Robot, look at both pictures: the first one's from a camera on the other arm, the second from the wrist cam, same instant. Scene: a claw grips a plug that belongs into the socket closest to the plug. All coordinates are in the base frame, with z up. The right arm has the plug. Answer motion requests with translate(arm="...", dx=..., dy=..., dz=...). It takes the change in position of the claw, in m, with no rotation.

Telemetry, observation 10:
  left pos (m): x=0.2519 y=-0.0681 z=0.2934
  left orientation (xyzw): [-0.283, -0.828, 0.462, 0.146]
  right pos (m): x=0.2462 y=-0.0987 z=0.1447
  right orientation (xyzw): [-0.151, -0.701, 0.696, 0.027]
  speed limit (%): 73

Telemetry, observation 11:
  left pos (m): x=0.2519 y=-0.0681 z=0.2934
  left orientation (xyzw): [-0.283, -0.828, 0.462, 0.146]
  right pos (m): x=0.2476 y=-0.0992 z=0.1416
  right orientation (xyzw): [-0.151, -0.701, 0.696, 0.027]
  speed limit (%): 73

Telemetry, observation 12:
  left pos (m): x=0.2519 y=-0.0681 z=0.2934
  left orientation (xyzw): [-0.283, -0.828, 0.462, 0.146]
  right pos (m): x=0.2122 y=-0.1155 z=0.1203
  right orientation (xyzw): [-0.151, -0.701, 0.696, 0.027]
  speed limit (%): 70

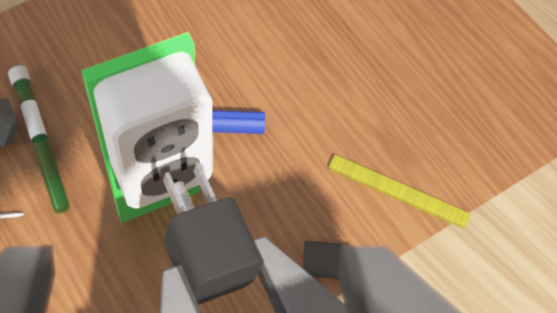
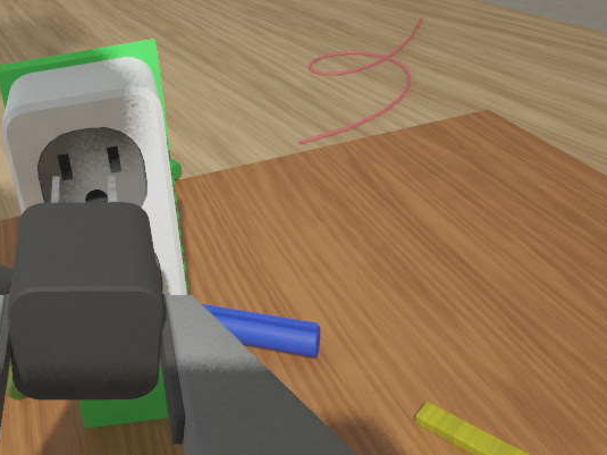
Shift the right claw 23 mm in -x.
translate(arm="right", dx=-0.0230, dy=0.0000, dz=0.0000)
